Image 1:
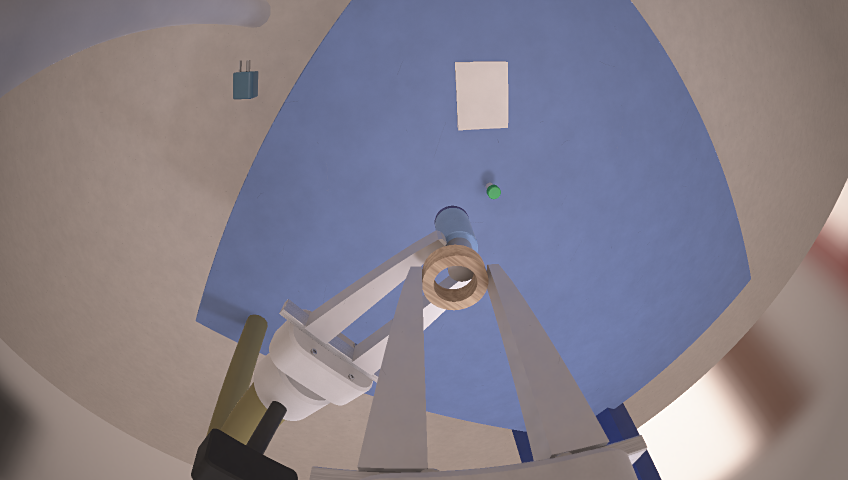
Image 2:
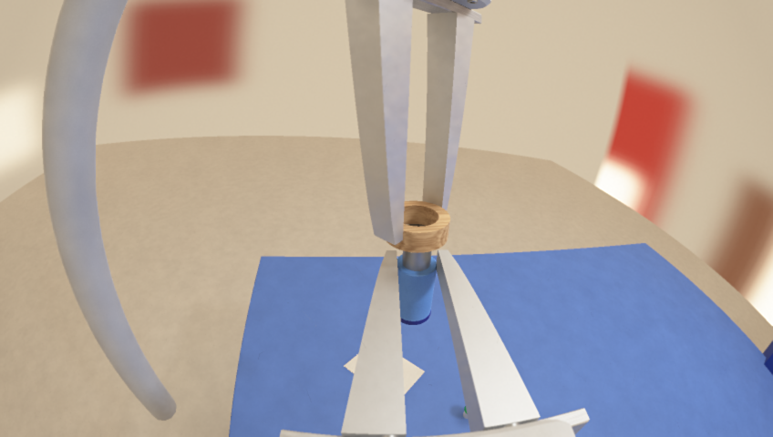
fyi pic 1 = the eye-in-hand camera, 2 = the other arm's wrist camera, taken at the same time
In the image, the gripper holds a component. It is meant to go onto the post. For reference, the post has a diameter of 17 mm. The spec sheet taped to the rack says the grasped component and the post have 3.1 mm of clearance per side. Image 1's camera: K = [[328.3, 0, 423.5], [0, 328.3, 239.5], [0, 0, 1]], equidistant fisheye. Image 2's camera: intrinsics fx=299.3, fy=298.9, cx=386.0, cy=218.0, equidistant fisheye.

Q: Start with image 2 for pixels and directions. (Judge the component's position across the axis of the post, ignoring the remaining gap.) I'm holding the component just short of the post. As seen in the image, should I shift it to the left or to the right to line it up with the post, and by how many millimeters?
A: To the right, 1.6 mm
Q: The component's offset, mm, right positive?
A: -1.6 mm
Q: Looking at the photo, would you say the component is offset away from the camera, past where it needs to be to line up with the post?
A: No
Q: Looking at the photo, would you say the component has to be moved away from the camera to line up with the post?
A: Yes
